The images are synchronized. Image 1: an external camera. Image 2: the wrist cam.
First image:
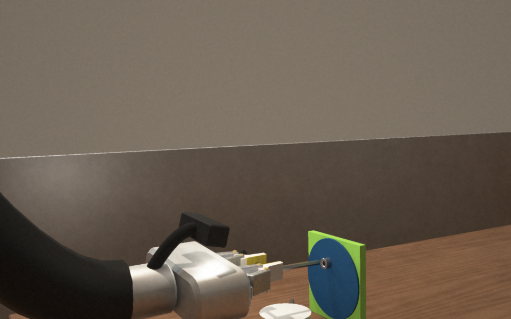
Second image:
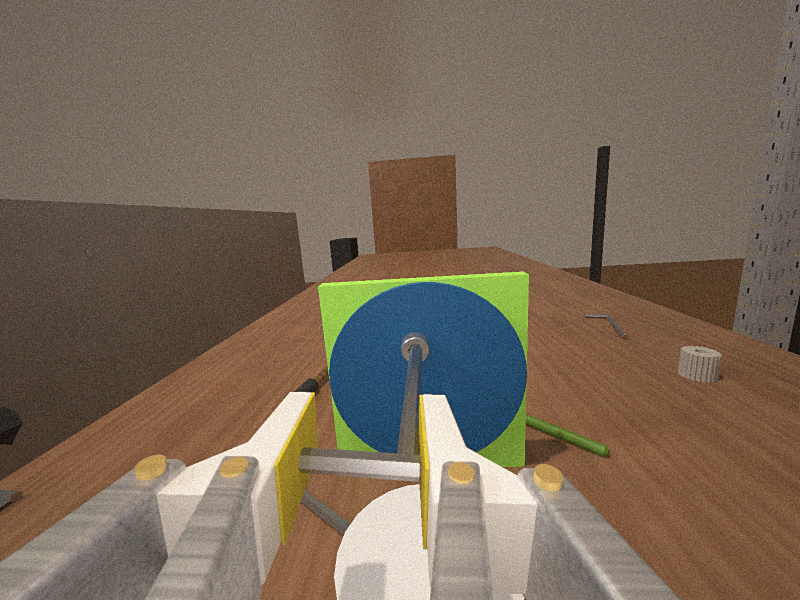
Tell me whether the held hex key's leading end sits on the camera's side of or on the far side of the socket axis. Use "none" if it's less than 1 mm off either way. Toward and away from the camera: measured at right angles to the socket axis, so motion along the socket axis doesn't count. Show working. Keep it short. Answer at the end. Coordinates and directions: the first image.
The first image: tip at [319, 262], socket at [323, 263]
The second image: tip at [416, 350], socket at [415, 351]
Let g be the gap along the axis, d the offset away from the first image's camera, and s the offset downward in the first image
s ≈ -2.7 mm
In the first image it looks 4.7 mm out along the axis: 0.81 g + 0.58 d = 4.7
In the second image it looks 0.4 mm across the axis (right is positive): -0.94 d + 0.35 s = 0.4
Solving: g = 6.8 mm, d = -1.4 mm
Answer: Camera's side

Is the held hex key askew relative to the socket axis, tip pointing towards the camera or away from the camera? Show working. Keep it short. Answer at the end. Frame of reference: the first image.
If it were straight, the held hex key would be seen about 55° from end-on
It's seen about 57° from end-on
Its rear end leans 57 - 55 = 2° away from the camera, so its tip points towards the camera
Answer: Towards
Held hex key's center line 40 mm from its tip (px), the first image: [290, 266]
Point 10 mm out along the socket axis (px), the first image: [316, 265]
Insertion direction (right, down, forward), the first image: [0.86, -0.06, 0.50]
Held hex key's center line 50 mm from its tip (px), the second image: [411, 414]
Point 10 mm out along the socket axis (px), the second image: [415, 359]
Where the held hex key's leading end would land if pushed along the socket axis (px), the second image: [415, 344]
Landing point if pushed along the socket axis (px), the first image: [323, 261]
